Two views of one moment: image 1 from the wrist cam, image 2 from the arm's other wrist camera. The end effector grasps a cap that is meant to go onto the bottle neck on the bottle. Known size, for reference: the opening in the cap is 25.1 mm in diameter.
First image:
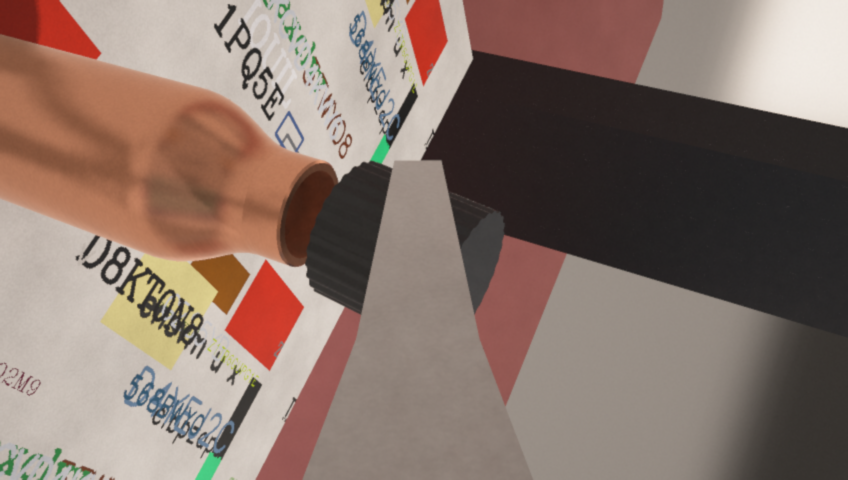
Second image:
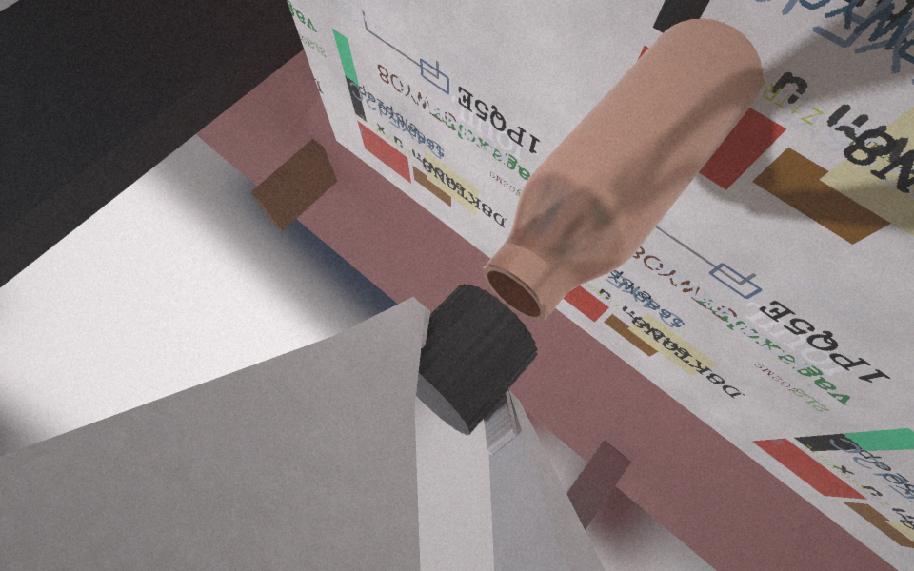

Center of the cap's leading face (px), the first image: (349, 228)
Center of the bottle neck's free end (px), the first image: (311, 214)
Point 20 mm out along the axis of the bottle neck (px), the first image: (390, 240)
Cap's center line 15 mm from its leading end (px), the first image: (409, 255)
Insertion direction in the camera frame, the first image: [-0.89, -0.29, 0.35]
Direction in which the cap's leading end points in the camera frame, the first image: [-0.85, -0.38, 0.36]
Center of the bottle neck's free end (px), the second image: (513, 294)
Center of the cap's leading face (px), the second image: (495, 323)
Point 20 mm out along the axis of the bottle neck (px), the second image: (471, 343)
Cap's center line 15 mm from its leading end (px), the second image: (461, 359)
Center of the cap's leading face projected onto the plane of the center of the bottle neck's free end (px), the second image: (518, 296)
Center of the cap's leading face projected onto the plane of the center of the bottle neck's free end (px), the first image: (306, 214)
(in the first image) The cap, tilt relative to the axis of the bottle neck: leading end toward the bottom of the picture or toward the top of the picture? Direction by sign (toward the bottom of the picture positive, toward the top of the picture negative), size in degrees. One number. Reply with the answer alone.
-6
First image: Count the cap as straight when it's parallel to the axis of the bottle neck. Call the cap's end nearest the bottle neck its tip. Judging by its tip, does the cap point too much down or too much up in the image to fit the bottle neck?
up
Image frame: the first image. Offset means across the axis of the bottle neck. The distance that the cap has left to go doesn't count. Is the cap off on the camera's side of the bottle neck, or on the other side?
the camera's side
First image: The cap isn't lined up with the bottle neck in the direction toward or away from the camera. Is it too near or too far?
Too near
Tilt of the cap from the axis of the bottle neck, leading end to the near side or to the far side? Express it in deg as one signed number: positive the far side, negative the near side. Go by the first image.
+1
